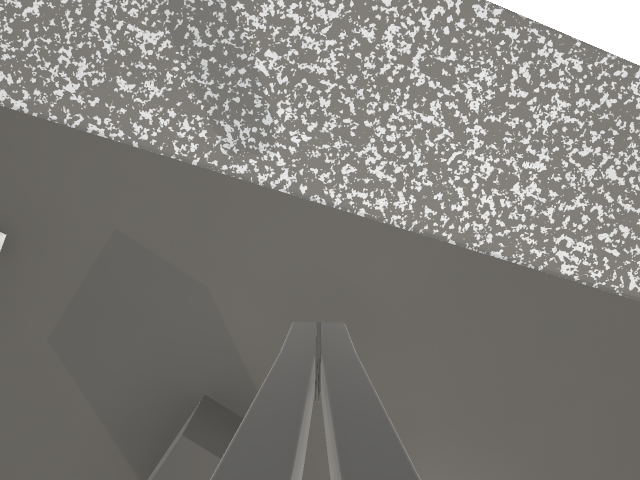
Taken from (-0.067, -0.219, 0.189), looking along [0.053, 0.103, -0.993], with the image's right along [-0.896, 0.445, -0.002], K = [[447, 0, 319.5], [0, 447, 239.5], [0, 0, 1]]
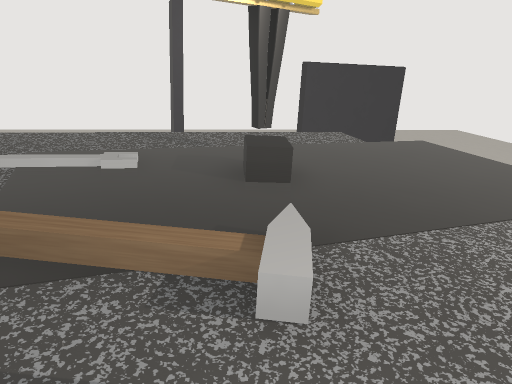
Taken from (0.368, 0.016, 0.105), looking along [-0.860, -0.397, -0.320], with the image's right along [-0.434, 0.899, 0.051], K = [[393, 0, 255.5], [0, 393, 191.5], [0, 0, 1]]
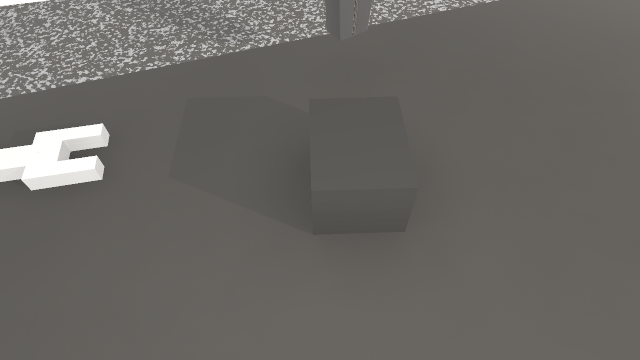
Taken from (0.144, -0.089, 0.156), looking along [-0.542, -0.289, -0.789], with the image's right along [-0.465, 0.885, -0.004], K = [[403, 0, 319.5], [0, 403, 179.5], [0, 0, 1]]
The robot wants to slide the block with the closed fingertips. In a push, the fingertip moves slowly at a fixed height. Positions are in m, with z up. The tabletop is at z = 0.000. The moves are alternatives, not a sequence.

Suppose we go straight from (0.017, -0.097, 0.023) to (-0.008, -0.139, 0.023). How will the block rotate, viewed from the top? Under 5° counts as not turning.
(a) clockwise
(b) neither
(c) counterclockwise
c

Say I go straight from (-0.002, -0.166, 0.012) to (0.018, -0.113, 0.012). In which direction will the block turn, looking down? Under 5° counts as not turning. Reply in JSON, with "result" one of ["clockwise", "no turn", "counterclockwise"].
{"result": "clockwise"}

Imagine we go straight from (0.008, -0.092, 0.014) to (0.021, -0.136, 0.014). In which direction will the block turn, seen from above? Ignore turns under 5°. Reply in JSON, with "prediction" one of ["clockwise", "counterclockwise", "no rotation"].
{"prediction": "counterclockwise"}

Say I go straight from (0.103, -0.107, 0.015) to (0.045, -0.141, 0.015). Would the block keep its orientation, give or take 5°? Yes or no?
No
